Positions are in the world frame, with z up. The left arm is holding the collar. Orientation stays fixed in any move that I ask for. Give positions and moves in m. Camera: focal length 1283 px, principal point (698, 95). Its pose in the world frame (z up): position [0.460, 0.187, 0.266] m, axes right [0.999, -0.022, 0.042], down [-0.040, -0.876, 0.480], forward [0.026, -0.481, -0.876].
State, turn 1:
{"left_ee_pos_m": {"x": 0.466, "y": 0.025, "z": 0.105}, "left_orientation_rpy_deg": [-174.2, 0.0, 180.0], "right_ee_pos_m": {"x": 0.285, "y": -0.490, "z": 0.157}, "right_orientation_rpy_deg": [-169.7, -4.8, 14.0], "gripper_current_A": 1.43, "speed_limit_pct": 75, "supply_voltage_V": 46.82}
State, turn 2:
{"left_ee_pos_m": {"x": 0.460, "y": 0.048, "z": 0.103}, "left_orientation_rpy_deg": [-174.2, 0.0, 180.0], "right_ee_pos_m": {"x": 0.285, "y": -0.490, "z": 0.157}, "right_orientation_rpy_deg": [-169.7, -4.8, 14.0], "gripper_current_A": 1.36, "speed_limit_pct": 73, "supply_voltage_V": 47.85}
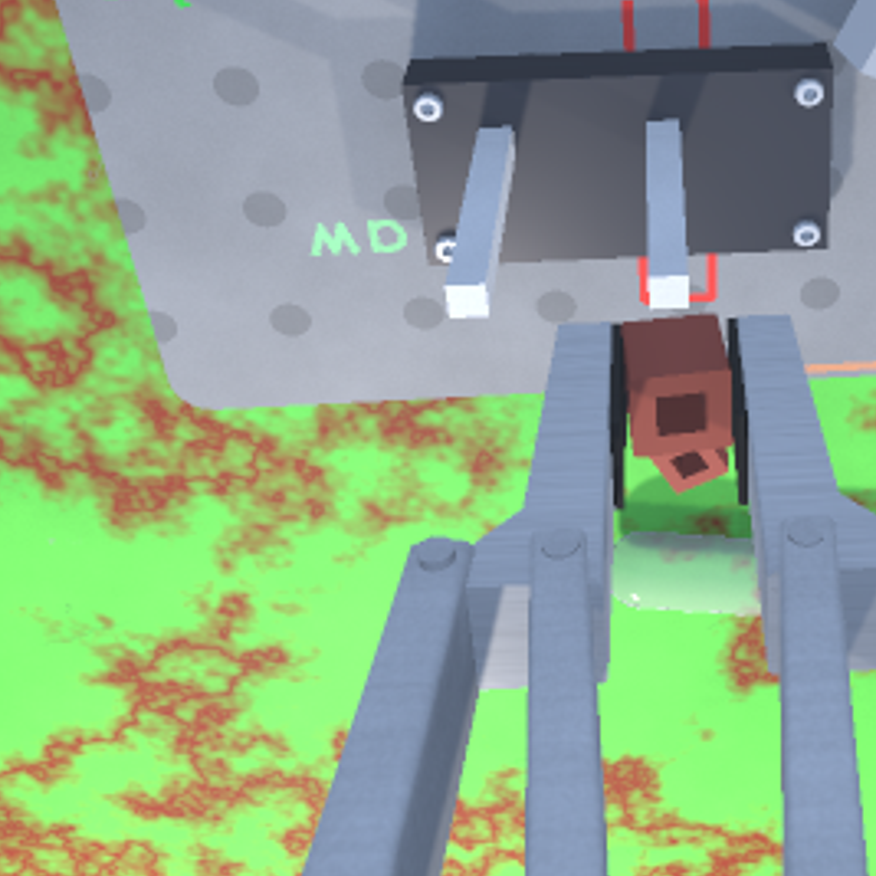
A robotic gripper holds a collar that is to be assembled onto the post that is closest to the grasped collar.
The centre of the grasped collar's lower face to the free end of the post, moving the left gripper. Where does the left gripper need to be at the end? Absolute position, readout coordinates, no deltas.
{"x": 0.460, "y": 0.041, "z": 0.076}
